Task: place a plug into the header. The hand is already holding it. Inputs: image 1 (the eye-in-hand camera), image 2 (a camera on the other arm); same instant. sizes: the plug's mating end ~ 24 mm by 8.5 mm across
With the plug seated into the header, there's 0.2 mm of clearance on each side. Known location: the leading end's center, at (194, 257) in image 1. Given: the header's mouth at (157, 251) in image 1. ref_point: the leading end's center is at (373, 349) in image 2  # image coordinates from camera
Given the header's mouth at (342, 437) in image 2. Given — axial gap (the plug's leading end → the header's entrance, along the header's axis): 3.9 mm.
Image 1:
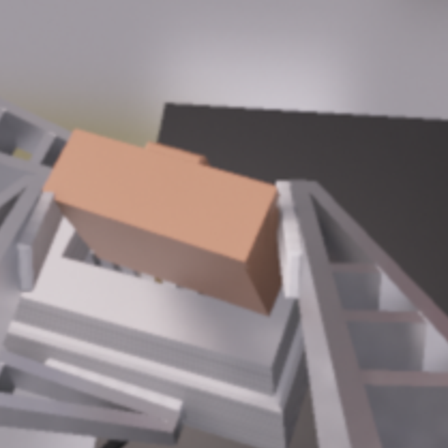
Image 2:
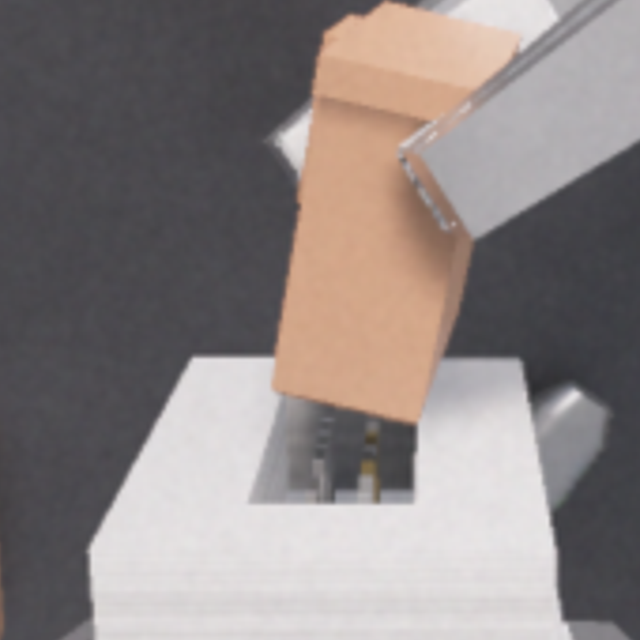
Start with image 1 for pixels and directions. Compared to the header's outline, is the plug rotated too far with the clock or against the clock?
with
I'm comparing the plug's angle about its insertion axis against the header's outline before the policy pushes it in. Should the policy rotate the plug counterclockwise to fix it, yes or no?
Yes.
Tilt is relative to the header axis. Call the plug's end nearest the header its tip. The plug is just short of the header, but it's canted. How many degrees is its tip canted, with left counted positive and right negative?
-9°
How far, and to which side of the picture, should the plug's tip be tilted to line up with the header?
9° to the left
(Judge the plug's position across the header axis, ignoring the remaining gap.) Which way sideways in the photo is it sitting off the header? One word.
right
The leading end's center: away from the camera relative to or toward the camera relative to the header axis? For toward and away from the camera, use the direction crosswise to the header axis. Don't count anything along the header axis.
Toward
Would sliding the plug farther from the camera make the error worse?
No
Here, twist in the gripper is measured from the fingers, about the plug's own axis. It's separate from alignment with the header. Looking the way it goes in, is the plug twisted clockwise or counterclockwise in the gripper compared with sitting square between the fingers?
It's twisted clockwise in the gripper.
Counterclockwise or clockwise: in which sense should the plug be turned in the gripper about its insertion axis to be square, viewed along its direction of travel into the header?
Counterclockwise
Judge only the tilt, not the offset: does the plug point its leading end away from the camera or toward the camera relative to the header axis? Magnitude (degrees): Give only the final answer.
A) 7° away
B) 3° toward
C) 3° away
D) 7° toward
A
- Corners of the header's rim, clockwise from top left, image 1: (87, 204), (256, 246), (234, 303), (60, 257)
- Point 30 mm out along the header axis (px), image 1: (119, 100)
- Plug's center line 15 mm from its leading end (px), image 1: (163, 205)
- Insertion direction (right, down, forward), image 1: [0.11, 0.61, 0.78]
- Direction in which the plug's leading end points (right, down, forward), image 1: [0.24, 0.47, 0.85]
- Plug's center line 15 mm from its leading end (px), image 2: (420, 107)
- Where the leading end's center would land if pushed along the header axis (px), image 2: (373, 409)
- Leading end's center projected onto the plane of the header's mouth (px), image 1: (198, 273)
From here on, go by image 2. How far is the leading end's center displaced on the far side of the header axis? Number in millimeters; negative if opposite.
+6.2
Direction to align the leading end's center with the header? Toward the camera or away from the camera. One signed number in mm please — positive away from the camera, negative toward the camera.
-6.2
